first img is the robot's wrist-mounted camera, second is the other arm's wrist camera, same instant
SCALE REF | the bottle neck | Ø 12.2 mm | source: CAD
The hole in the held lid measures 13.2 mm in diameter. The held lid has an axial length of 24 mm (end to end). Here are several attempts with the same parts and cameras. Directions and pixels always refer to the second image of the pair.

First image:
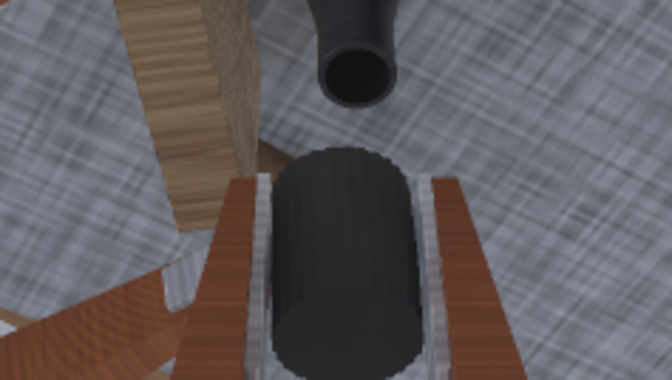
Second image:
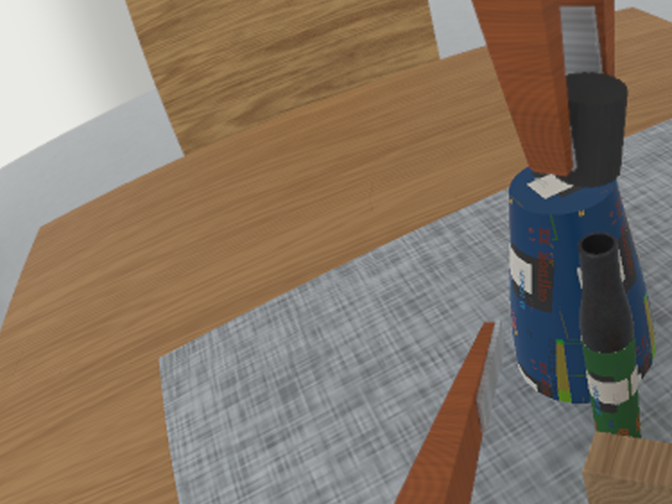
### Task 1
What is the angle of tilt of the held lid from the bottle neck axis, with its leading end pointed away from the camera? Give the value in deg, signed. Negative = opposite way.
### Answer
+2
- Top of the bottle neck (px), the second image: (597, 243)

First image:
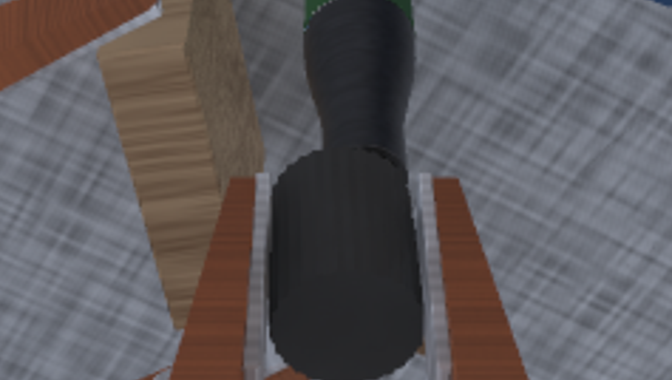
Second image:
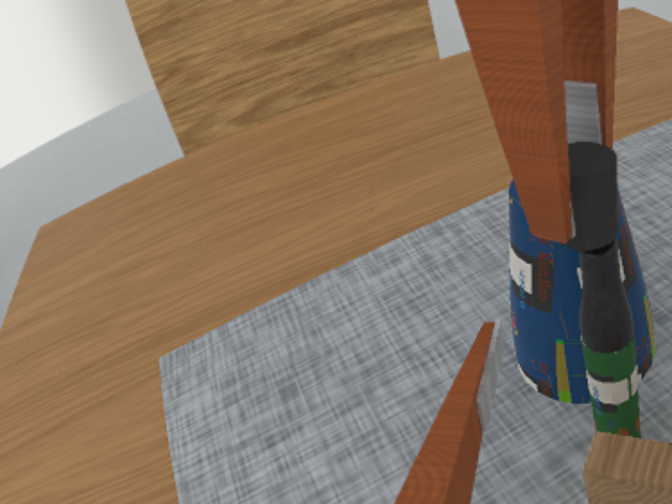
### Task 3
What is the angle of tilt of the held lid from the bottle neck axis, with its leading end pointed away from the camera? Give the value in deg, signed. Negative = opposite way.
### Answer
0
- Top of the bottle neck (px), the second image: (597, 243)

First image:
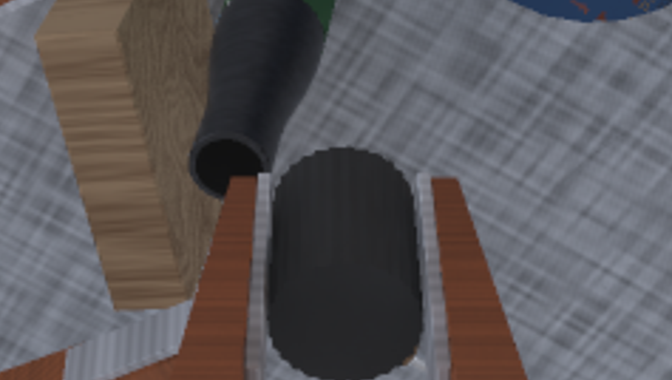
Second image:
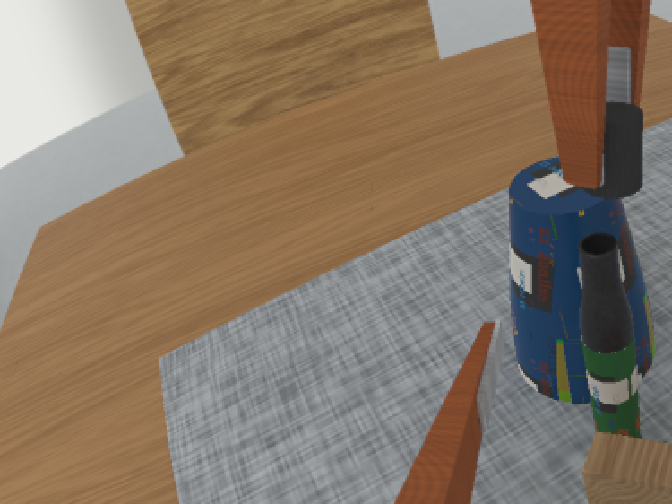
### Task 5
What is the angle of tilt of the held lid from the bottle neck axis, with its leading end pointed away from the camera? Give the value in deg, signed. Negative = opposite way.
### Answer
-6
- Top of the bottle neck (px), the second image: (597, 243)

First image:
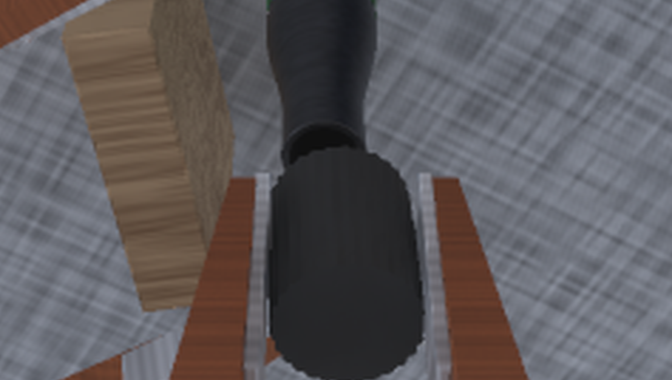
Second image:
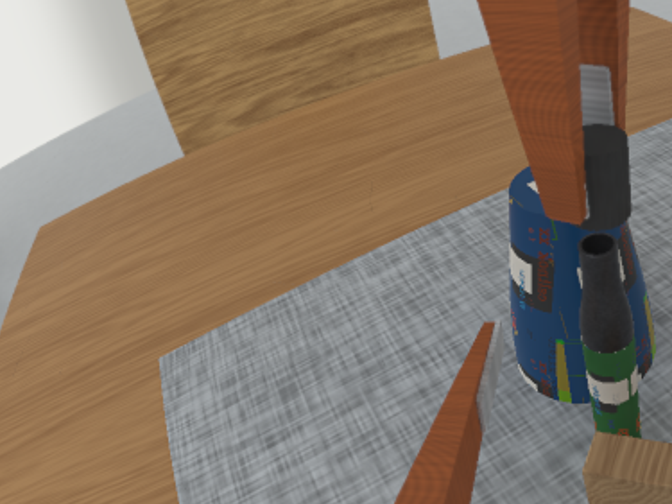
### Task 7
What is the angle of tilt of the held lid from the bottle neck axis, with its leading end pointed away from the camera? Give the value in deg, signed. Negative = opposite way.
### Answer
-1
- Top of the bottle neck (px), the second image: (597, 243)

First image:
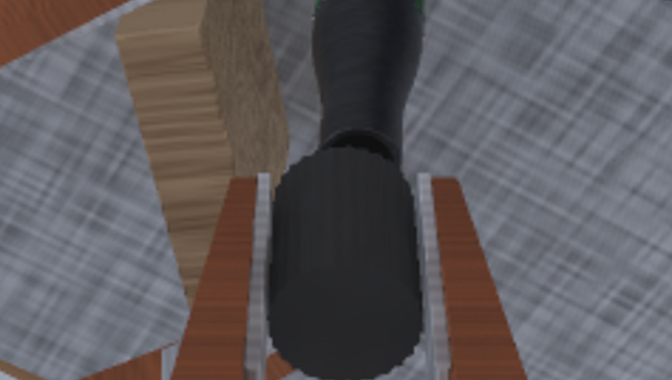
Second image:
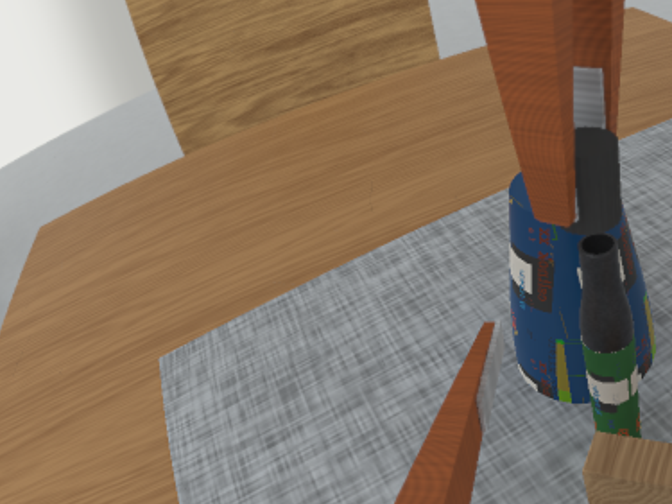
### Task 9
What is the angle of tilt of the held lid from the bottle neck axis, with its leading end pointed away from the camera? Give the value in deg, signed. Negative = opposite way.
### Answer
-3
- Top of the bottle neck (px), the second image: (597, 243)

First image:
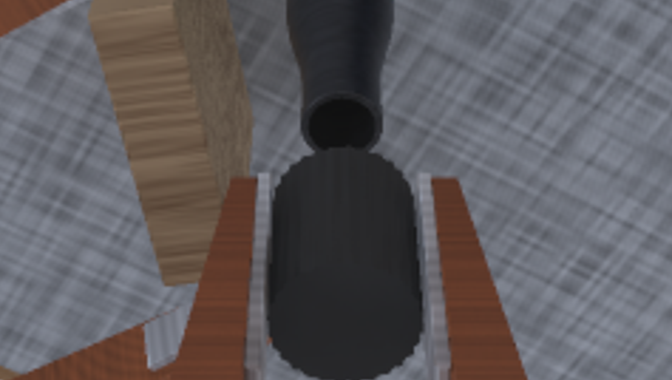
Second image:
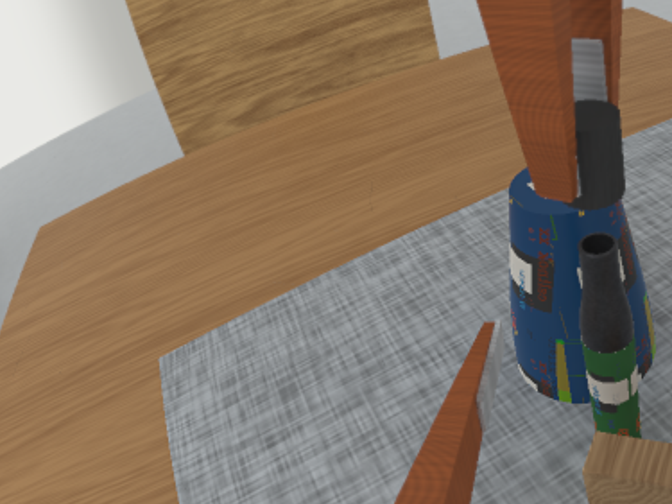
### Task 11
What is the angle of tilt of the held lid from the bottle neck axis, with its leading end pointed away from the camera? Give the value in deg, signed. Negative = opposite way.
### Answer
0
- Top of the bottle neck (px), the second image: (597, 243)
